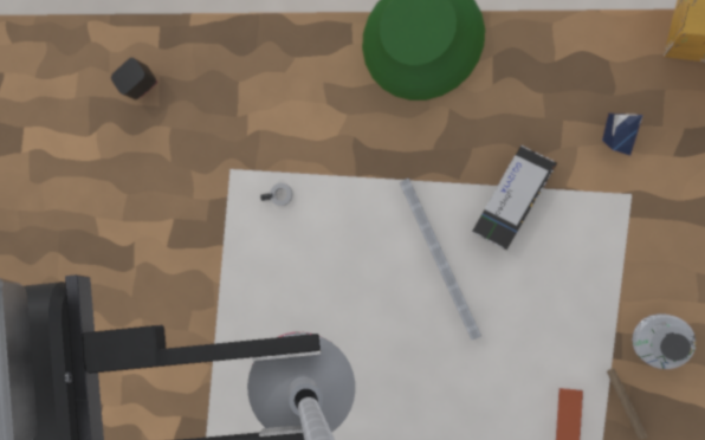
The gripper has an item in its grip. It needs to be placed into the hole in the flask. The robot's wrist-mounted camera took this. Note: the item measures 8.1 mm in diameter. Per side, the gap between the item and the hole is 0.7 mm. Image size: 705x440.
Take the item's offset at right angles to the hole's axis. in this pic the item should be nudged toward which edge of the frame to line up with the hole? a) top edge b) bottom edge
a

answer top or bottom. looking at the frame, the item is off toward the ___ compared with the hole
bottom

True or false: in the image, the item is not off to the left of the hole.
True

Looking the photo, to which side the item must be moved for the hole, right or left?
Left
